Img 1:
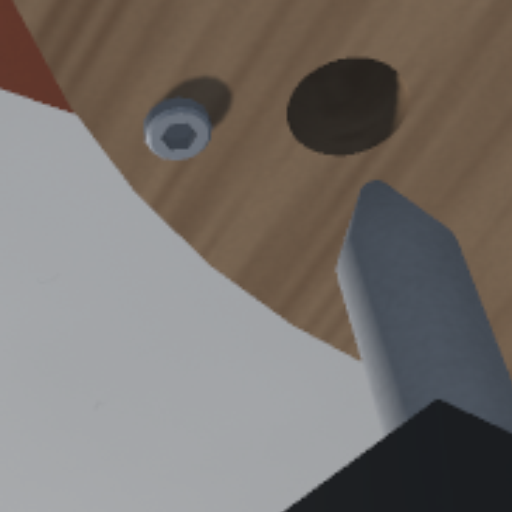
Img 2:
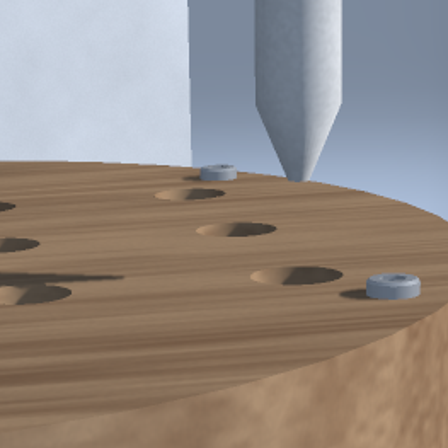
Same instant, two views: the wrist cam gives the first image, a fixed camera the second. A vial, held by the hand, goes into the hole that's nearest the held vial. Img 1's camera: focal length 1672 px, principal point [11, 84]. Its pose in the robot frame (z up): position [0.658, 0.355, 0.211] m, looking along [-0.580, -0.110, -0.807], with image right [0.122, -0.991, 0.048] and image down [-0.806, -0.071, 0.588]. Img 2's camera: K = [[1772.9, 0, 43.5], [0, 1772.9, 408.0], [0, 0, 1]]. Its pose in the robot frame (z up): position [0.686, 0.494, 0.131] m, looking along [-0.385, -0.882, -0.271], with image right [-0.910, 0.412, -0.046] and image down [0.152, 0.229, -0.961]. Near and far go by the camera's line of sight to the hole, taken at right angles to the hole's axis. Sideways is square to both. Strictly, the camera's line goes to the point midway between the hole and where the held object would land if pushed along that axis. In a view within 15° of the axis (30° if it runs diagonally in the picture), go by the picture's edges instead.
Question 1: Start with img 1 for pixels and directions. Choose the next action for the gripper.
It's lined up and straight, so guide it straight in.
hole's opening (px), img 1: [347, 107]
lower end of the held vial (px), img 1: [374, 191]
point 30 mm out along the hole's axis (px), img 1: [425, 330]
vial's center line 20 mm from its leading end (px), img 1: [428, 351]
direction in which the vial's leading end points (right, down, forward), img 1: [-0.04, -0.59, 0.81]
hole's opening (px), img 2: [296, 275]
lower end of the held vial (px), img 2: [298, 180]
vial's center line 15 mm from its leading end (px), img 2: [298, 58]
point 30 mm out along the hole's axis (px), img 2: [294, 34]
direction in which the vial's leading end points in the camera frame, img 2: [0.04, 0.96, 0.28]
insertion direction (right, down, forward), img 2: [0.05, 0.96, 0.27]
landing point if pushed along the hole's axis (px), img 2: [299, 275]
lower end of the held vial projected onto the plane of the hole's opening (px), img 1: [346, 110]
